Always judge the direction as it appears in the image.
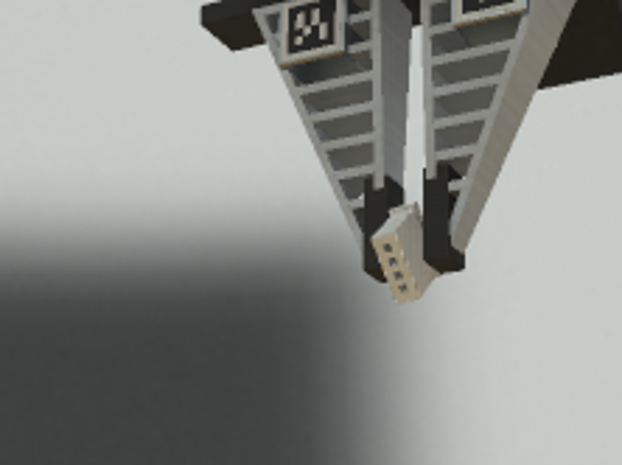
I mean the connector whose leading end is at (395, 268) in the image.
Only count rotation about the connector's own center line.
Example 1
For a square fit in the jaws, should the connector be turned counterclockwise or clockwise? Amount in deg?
6° clockwise
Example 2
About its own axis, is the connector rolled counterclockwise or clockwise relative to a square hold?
Counterclockwise
